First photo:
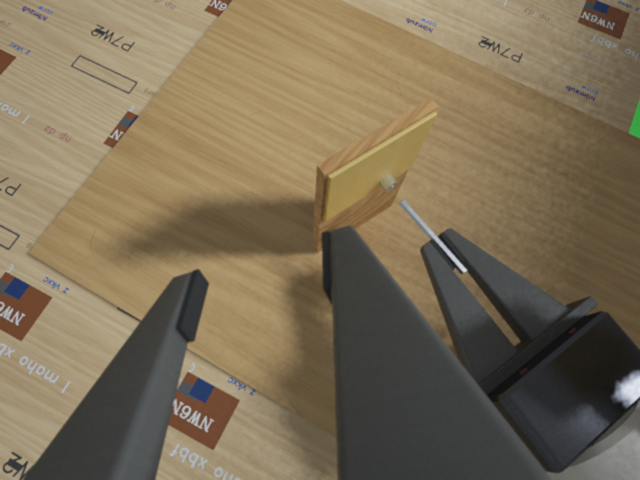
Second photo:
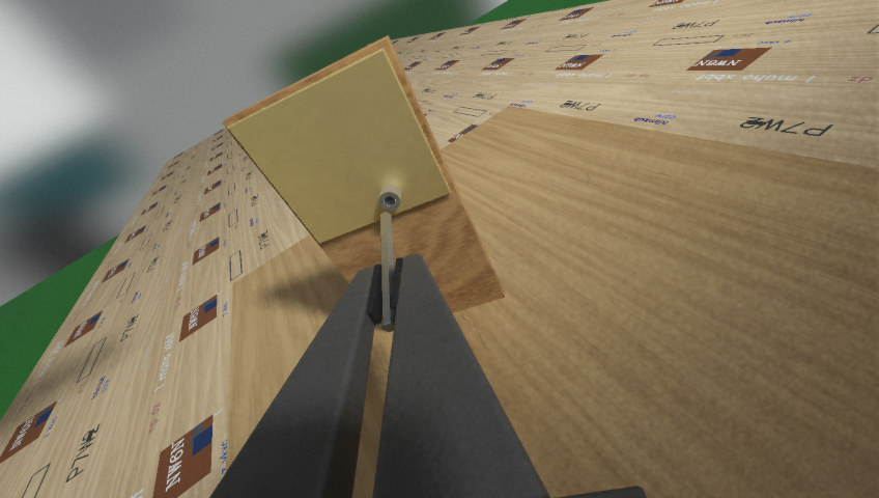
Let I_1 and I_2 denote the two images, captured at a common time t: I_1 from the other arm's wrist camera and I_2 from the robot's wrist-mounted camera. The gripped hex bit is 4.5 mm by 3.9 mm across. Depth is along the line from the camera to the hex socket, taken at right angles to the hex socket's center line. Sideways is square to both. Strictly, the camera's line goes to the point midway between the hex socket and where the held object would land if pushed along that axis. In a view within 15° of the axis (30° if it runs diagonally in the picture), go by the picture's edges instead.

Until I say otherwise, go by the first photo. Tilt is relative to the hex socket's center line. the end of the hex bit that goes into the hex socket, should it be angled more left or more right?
right

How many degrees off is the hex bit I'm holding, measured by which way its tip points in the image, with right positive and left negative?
-3.5°

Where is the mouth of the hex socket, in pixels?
(391, 187)

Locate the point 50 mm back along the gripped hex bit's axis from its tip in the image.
(459, 267)

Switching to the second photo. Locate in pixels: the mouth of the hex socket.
(389, 201)

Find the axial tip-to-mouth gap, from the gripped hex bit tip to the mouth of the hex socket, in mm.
10.4 mm

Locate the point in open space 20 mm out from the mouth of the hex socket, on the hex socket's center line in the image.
(384, 230)

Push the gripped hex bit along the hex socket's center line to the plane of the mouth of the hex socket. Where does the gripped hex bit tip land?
(388, 202)

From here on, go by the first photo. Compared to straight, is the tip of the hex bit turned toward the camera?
Yes

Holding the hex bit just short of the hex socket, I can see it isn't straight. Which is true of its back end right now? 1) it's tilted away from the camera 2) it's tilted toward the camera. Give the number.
1

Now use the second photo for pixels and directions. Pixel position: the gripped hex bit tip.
(385, 216)

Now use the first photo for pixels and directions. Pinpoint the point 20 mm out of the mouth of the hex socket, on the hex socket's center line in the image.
(411, 213)

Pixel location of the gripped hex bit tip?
(401, 201)

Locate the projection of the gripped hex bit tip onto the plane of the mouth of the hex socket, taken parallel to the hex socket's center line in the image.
(390, 187)

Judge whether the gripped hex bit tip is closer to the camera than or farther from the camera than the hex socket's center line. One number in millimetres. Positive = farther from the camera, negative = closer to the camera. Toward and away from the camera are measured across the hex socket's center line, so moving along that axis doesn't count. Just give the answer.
-0.3

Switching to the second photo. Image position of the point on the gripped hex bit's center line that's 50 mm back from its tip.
(389, 316)

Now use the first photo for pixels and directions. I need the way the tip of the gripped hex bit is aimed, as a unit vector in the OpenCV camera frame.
[-0.64, -0.76, 0.16]

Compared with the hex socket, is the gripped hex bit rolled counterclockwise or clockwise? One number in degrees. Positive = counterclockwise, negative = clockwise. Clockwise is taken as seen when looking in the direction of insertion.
-3.4

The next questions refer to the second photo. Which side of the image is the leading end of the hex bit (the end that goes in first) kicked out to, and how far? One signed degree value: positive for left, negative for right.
6.8°

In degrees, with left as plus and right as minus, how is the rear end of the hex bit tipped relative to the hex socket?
-6.8°
